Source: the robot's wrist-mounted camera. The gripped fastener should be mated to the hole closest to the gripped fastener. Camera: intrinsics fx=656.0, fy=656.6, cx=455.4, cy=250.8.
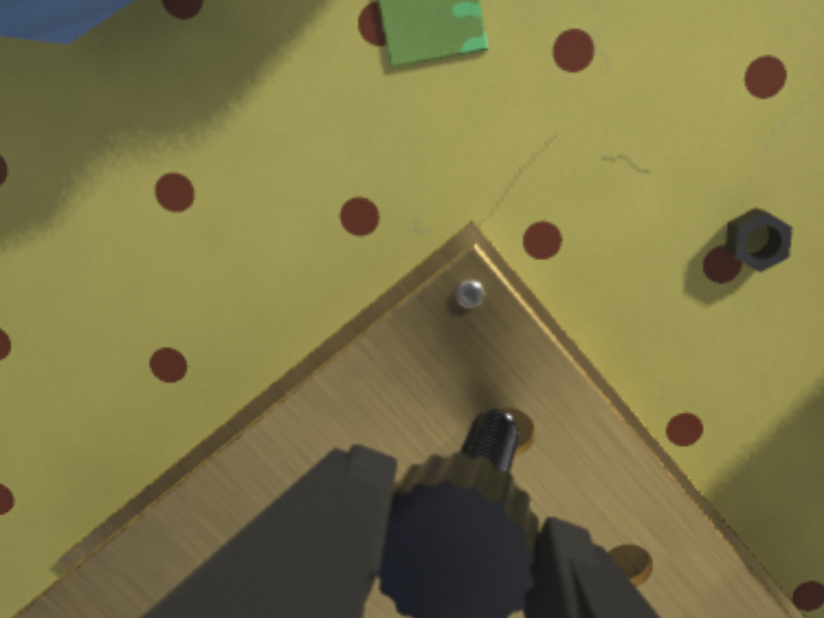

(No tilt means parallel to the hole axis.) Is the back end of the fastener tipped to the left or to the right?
left

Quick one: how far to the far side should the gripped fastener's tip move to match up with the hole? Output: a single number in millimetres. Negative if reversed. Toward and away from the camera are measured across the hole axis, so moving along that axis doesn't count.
1

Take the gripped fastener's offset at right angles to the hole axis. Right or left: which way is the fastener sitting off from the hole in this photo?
left

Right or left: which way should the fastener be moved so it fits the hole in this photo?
right

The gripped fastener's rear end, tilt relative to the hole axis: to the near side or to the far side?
Near side
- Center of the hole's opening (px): x=508, y=433
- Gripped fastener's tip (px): x=495, y=431
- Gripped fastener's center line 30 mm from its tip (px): x=456, y=538
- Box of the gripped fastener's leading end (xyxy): [472, 408, 519, 453]
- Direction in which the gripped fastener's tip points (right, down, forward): [0.21, -0.16, 0.96]

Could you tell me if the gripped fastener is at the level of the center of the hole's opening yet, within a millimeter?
Yes
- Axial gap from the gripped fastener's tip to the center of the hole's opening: 1 mm
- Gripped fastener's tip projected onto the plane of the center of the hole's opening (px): x=495, y=428
